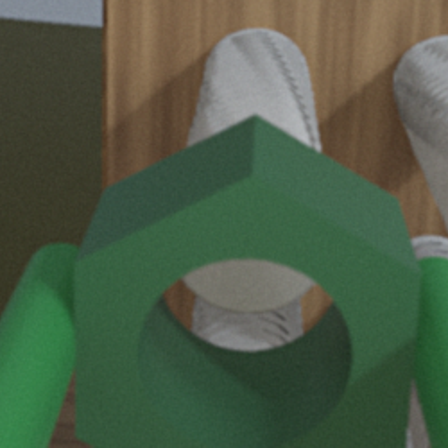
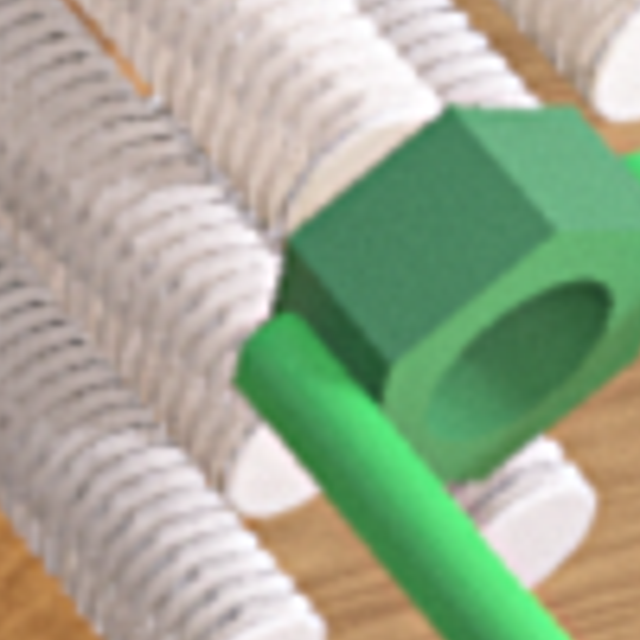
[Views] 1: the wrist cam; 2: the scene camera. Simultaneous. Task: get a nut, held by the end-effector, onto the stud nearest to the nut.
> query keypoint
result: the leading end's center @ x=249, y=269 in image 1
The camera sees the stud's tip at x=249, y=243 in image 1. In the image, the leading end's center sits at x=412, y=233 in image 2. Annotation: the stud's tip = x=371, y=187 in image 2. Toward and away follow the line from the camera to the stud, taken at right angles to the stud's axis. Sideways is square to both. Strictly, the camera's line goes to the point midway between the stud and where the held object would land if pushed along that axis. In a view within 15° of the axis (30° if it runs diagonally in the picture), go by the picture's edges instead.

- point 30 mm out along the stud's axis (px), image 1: x=244, y=366
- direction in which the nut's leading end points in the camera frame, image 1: [-0.01, -0.24, 0.97]
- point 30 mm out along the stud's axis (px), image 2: x=530, y=372
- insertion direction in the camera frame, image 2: [-0.49, -0.73, 0.46]
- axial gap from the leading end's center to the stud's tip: 7.7 mm
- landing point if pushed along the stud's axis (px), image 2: x=372, y=187
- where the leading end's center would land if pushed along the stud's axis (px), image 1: x=250, y=243
